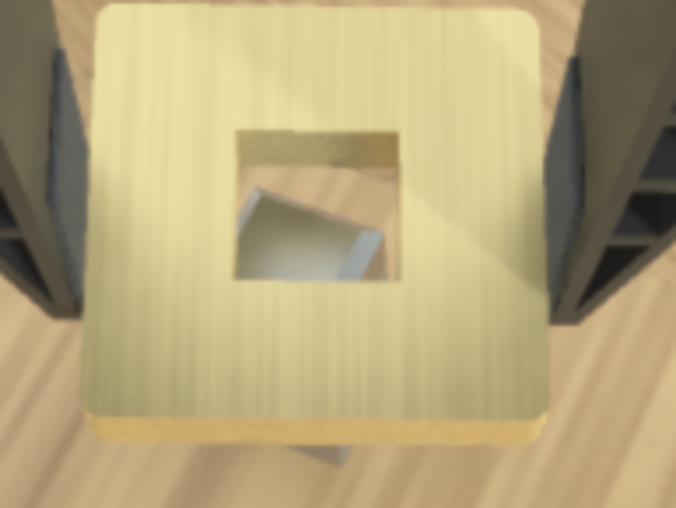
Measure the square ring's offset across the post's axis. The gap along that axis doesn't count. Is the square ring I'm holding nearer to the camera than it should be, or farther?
It's nearer than it should be.
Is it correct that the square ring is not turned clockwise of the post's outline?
Yes
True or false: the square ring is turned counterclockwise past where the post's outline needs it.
True
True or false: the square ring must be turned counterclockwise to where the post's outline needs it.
False
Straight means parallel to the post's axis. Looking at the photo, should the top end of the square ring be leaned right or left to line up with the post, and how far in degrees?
Left, 4°
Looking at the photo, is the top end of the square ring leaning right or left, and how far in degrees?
Right, 4°
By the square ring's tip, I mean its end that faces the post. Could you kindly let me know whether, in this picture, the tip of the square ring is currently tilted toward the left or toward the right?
The tip is tilted toward the left.
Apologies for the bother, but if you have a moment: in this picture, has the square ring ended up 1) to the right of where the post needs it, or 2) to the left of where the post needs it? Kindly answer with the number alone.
1
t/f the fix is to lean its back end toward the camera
false
